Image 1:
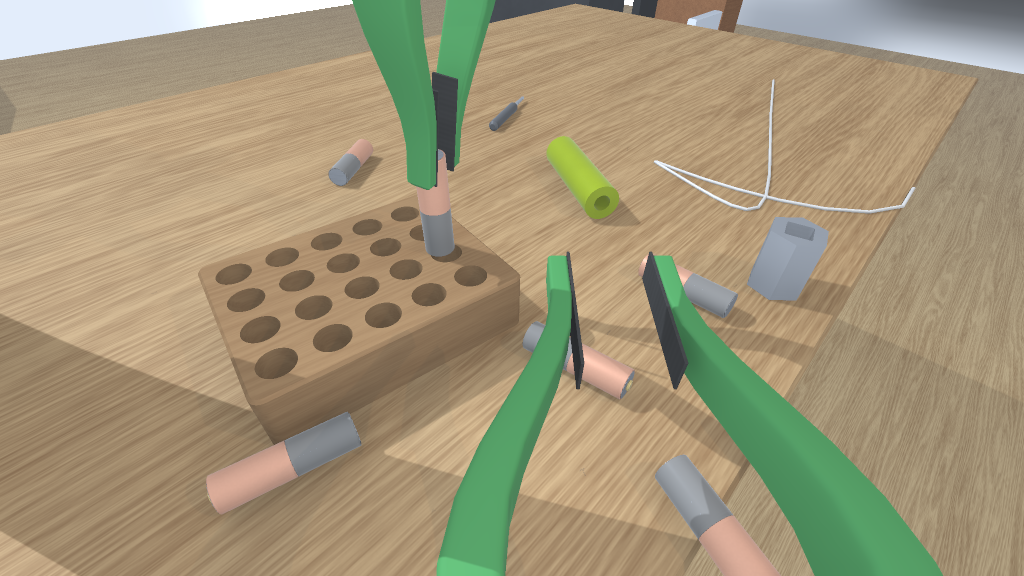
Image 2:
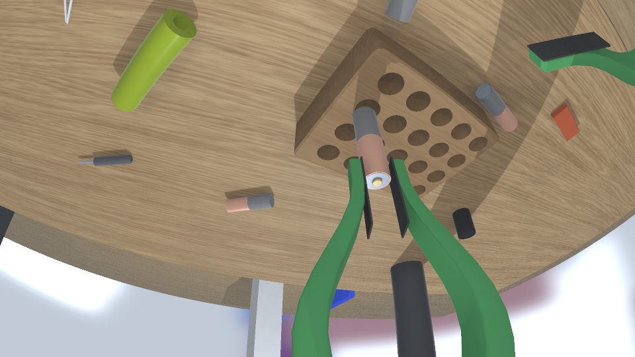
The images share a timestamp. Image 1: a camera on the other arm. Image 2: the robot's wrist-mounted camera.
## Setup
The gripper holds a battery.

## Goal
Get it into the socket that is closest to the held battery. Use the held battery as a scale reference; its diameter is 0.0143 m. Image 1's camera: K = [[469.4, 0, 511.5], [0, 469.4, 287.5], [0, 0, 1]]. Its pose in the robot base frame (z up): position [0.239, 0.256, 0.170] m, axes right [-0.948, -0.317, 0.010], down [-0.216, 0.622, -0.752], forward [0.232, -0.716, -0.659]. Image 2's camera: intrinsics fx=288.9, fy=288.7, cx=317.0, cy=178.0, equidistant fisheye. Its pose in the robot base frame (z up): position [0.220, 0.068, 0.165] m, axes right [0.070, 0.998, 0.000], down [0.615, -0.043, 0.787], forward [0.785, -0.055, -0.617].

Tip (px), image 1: (440, 248)
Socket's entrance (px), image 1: (446, 252)
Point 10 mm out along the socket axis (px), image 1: (444, 236)
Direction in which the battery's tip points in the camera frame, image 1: [0.00, 0.74, 0.67]
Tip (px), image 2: (364, 115)
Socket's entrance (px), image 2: (367, 109)
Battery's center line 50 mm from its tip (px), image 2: (377, 181)
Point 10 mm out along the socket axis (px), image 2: (369, 120)
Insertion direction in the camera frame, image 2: [0.00, -0.79, 0.62]
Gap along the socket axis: 0.3 mm
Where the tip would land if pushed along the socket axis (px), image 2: (363, 115)
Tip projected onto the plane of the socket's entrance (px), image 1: (440, 248)

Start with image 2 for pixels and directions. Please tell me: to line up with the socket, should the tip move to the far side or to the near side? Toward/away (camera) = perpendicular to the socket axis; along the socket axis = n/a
Near side

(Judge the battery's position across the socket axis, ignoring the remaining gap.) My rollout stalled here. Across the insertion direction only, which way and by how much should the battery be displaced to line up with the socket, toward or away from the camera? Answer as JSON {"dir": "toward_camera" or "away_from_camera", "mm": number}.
{"dir": "toward_camera", "mm": 3.8}

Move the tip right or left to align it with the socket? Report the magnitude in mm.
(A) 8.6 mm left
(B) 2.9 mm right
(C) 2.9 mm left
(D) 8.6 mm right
B

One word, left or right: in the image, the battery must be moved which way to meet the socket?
right
